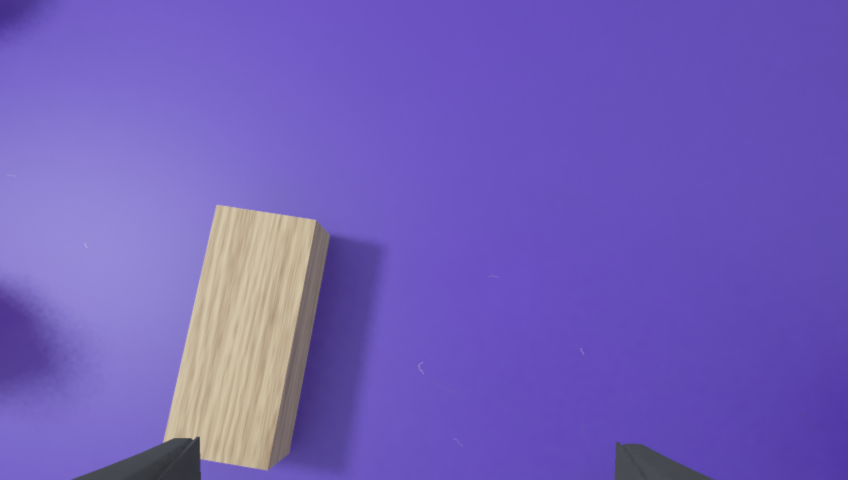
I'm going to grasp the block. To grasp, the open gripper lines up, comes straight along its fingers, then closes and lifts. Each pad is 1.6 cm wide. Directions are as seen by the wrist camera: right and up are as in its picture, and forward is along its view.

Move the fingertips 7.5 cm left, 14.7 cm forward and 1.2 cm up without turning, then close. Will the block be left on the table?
No.
